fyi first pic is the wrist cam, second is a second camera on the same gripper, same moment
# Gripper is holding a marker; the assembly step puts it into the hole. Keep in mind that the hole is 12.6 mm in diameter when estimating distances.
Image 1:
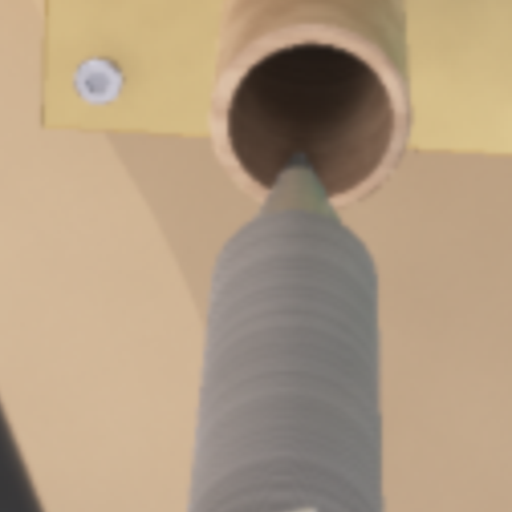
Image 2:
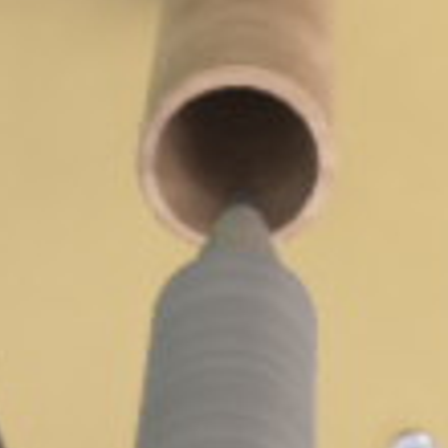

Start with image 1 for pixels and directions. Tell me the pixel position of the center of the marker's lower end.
[299, 159]

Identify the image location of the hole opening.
[310, 122]

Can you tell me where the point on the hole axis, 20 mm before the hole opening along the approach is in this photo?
[307, 222]

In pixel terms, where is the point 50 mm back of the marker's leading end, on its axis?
[287, 468]

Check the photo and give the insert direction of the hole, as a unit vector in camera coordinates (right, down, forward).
[0.09, -0.49, 0.87]

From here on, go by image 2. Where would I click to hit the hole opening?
[236, 164]

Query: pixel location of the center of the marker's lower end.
[243, 197]

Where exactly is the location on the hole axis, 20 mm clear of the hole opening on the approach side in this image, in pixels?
[227, 267]

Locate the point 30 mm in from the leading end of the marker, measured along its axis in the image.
[230, 367]

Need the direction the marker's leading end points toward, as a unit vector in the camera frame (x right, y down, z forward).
[0.09, -0.49, 0.87]

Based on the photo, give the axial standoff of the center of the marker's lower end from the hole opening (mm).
7.2 mm

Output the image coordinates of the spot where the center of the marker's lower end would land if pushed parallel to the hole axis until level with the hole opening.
[245, 162]

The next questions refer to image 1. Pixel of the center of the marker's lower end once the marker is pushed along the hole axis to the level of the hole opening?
[300, 124]
